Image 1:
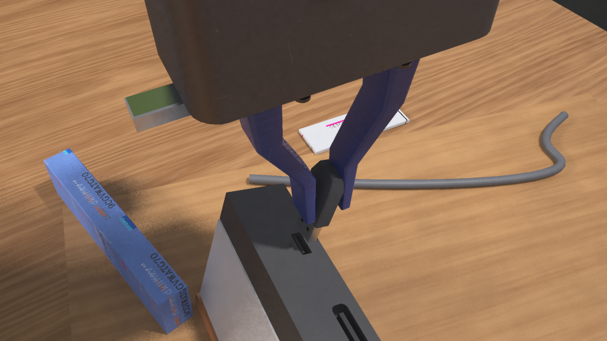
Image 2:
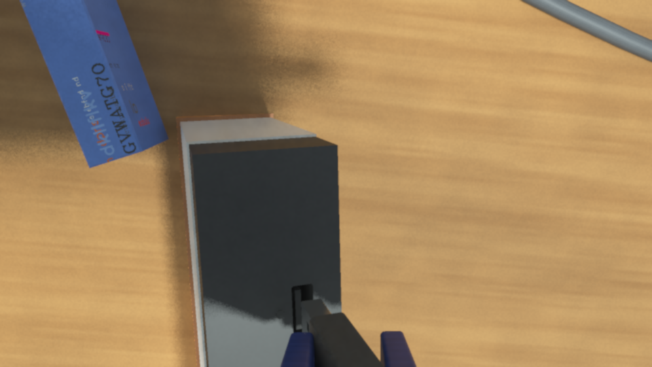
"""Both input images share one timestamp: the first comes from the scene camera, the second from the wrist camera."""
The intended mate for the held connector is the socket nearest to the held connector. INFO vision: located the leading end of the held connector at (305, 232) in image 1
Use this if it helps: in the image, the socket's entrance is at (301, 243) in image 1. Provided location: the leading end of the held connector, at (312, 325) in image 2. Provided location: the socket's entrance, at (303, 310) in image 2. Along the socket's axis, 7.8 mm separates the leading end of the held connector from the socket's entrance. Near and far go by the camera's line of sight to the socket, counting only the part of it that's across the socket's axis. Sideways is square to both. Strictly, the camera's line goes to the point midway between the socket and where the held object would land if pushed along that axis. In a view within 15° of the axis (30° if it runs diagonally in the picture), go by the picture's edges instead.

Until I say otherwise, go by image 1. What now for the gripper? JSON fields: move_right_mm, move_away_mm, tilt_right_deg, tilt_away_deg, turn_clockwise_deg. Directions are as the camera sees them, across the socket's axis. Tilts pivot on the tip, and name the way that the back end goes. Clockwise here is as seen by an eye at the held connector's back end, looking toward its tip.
{"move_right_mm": 0.0, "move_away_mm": 0.0, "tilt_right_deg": 0, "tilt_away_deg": 0, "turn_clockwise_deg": 0}
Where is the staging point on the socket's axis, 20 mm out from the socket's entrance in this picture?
(313, 213)
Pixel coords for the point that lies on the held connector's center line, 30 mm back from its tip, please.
(325, 184)
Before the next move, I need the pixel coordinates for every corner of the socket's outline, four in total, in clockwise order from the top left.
(290, 234), (299, 232), (312, 252), (302, 255)
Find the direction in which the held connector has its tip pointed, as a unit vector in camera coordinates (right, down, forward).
[-0.27, 0.73, 0.63]
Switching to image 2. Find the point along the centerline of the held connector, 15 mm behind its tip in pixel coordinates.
(332, 360)
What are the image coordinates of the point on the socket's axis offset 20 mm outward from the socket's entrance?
(328, 353)
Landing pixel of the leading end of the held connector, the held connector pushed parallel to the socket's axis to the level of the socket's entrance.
(303, 310)
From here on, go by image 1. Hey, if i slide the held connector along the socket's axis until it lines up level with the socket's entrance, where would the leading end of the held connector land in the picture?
(301, 243)
